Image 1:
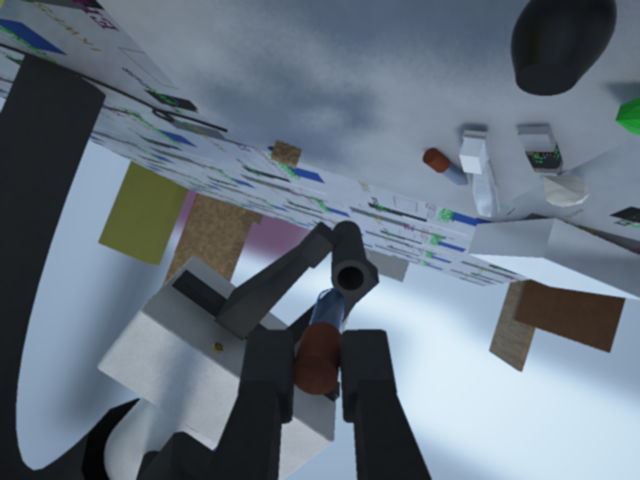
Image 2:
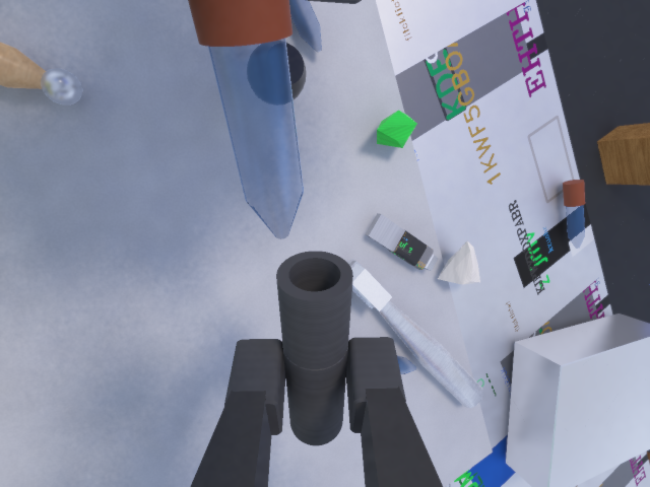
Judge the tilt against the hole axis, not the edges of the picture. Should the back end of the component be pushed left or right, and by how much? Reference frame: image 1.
Right, 5°

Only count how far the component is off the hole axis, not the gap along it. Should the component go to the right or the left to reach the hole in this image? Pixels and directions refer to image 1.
The right

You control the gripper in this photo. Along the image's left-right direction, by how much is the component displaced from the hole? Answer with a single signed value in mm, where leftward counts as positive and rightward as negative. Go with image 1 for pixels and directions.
+6.2 mm

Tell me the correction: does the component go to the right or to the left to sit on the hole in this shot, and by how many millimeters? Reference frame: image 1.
To the right, 6.2 millimeters

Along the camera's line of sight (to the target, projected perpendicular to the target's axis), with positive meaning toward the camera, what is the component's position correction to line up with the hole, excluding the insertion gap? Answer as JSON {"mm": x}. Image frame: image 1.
{"mm": -1.2}
